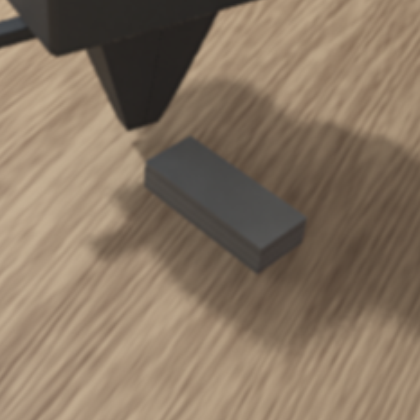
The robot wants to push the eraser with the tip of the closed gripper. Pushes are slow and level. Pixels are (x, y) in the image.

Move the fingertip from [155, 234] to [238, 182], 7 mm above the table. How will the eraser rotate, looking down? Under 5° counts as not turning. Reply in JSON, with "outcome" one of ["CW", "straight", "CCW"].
{"outcome": "CW"}
